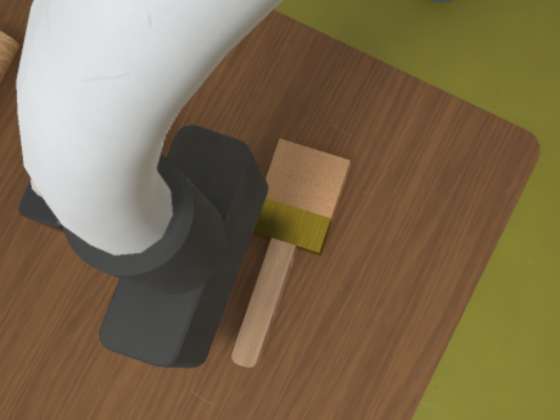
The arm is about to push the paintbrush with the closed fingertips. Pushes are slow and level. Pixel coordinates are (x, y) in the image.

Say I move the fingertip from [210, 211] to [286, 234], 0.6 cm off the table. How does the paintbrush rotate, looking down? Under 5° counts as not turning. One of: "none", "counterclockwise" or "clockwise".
none
